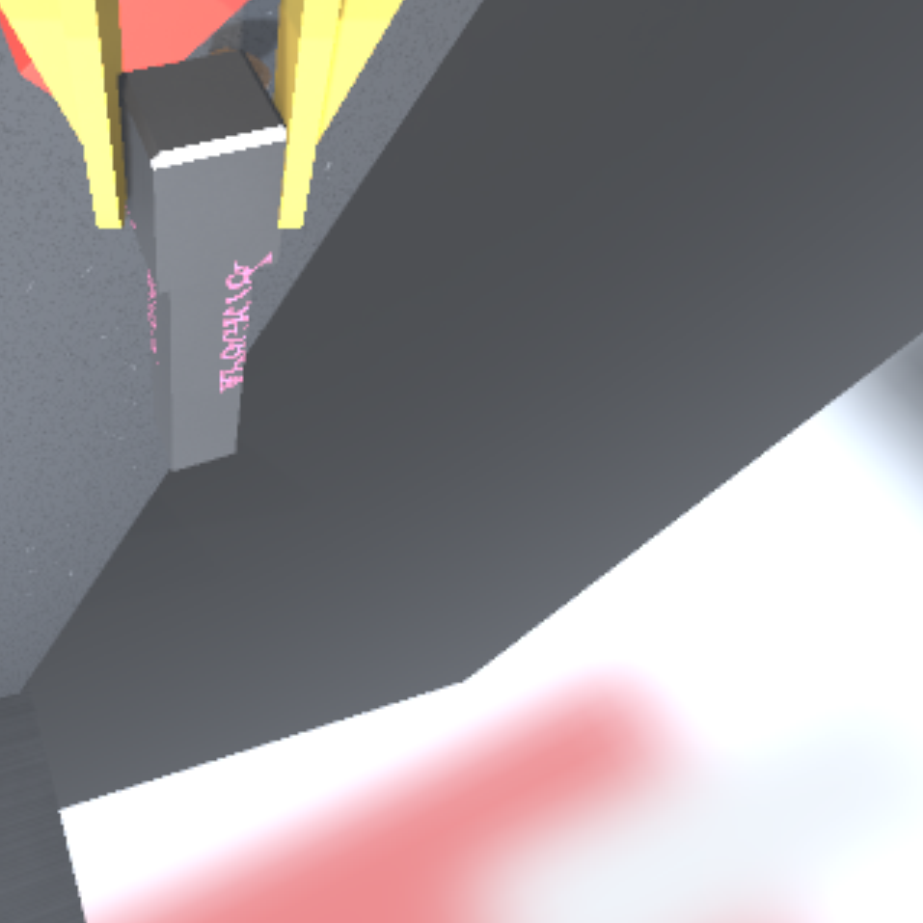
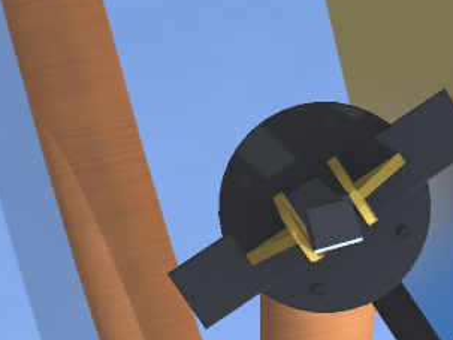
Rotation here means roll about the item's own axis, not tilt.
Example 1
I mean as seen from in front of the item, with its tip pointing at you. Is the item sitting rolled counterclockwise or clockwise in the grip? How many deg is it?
18° clockwise
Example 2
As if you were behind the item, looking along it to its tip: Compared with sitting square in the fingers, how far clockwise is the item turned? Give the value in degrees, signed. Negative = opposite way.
-18
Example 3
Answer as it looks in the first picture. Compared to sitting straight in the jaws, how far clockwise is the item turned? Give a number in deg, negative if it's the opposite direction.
-18
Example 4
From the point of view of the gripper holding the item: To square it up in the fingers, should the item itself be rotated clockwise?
yes
